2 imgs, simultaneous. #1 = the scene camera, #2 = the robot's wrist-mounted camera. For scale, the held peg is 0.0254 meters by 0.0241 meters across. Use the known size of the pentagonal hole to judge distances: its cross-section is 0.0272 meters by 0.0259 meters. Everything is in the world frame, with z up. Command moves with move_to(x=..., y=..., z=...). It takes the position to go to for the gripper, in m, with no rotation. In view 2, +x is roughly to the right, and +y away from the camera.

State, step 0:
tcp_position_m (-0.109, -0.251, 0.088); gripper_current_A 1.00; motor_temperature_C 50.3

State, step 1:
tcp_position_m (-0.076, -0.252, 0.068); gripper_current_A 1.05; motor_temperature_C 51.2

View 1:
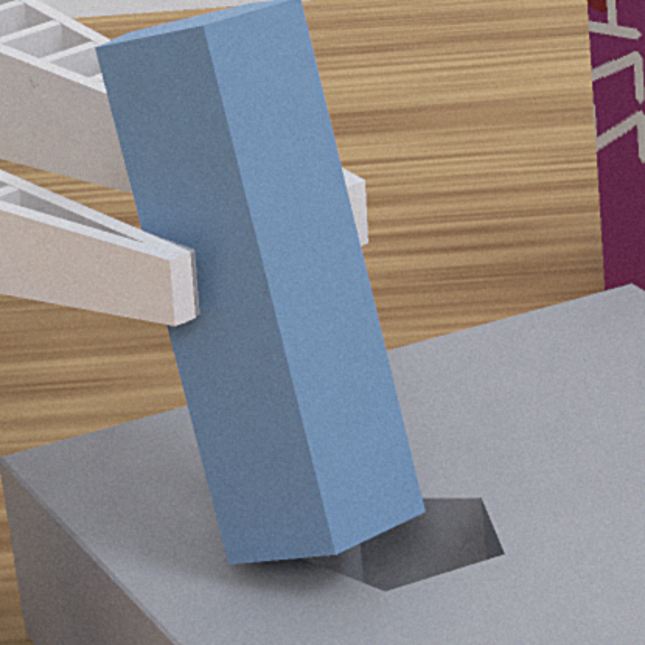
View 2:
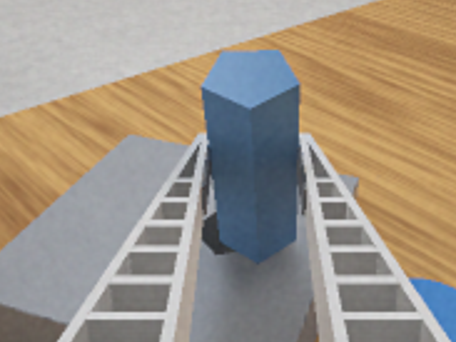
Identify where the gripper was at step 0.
(-0.109, -0.251, 0.088)
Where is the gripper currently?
(-0.076, -0.252, 0.068)
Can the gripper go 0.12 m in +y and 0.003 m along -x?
move_to(x=-0.079, y=-0.132, z=0.068)
